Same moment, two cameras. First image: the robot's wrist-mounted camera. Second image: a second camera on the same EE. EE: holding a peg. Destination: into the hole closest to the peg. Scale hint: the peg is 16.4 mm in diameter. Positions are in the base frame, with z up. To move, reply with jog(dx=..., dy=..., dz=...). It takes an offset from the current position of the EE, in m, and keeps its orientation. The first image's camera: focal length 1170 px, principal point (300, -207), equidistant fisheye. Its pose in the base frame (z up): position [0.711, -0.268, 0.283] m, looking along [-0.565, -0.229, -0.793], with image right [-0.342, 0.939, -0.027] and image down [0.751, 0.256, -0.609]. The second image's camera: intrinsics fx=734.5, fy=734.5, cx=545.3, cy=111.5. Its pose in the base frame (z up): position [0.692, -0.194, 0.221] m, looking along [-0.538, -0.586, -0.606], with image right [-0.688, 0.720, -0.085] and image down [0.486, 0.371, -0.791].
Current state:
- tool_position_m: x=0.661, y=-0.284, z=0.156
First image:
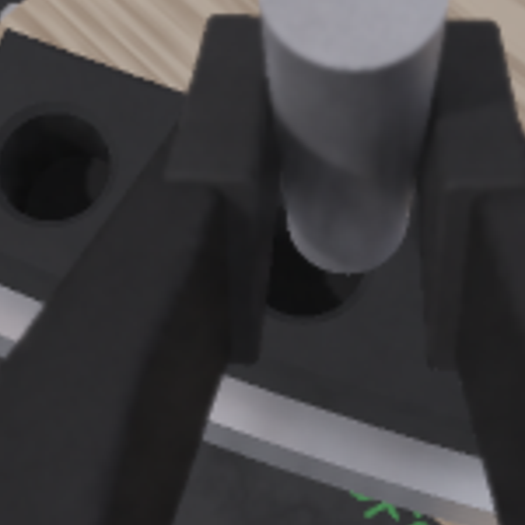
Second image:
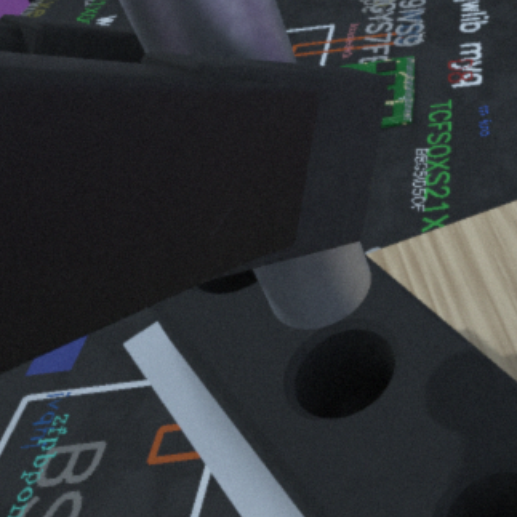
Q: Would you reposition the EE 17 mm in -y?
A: jog(dx=0.000, dy=-0.017, dz=0.000)

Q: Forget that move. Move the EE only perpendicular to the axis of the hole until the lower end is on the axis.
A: jog(dx=0.000, dy=-0.007, dz=0.000)
